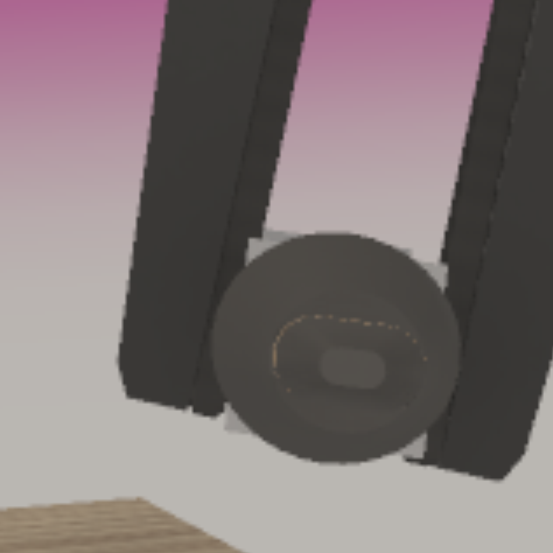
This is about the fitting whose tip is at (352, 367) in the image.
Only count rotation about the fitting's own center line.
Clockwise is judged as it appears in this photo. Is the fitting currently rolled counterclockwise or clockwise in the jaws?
Counterclockwise
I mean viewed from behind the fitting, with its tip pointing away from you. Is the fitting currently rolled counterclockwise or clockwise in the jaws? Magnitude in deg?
5° clockwise
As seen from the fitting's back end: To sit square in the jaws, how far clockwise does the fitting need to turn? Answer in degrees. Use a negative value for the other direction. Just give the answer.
-5
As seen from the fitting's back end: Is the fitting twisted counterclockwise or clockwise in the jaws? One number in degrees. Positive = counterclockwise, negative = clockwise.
-5
